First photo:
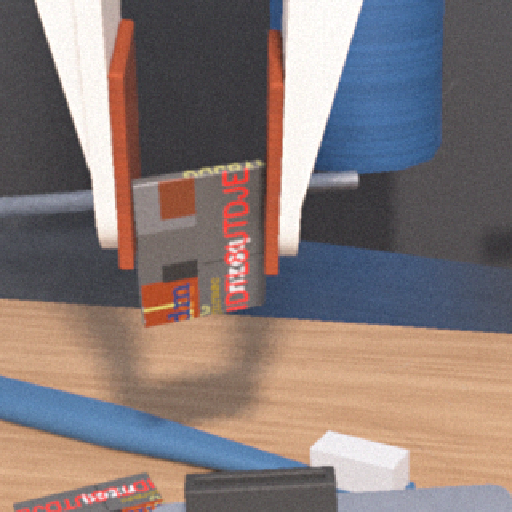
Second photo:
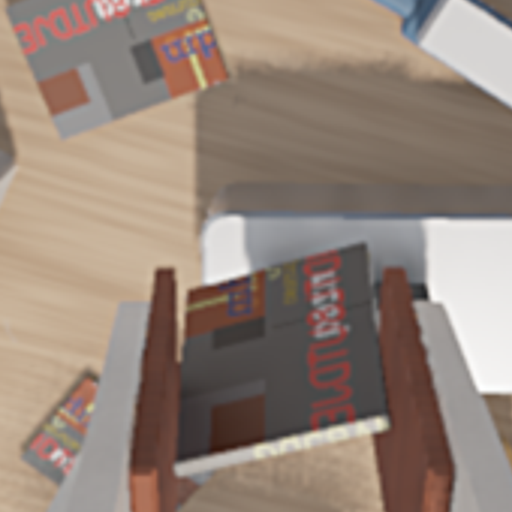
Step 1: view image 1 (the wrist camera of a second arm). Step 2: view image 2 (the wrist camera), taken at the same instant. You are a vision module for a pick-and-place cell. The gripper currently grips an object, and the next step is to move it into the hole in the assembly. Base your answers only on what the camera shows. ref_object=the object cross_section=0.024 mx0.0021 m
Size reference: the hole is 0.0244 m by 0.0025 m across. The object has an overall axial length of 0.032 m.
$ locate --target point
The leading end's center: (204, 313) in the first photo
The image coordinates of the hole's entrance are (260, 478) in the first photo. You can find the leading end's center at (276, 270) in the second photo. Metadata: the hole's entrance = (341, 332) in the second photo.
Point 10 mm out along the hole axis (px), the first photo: (257, 433)
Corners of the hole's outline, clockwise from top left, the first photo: (196, 478), (323, 471), (324, 477), (196, 485)
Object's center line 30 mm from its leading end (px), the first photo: (199, 182)
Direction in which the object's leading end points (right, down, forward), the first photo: [-0.10, 0.67, 0.74]
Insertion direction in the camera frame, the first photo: [-0.01, 0.85, 0.53]
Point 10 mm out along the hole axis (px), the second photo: (341, 358)
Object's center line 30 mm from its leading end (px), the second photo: (279, 434)
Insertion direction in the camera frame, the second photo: [0.08, -0.41, 0.91]
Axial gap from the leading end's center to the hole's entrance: 26.3 mm
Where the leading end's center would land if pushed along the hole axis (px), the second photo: (285, 212)
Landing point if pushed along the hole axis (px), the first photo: (214, 430)
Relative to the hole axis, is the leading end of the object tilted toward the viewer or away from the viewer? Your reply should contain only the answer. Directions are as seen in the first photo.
Away
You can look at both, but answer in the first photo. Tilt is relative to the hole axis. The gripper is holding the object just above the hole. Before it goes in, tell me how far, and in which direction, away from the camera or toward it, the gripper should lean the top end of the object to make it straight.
16 degrees, away from the camera
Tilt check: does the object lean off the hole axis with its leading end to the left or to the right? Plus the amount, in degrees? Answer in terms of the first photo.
Left, 3°
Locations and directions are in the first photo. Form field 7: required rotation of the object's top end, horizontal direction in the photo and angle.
Left, 3°
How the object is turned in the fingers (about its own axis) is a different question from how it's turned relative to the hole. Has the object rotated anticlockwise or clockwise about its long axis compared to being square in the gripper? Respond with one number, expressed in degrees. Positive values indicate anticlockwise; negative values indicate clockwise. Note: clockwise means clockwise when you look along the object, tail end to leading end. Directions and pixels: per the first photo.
+19
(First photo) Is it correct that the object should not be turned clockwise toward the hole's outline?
No
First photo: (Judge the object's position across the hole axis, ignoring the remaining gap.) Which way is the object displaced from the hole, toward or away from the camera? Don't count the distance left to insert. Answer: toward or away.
away
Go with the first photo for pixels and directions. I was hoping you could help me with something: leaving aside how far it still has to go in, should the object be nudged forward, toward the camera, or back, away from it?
forward
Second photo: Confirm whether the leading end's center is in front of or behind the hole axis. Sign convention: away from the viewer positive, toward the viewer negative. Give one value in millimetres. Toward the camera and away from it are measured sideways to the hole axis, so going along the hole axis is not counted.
-19.1
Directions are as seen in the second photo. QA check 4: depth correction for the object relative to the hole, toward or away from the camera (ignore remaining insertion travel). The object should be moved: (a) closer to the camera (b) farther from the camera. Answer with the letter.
b
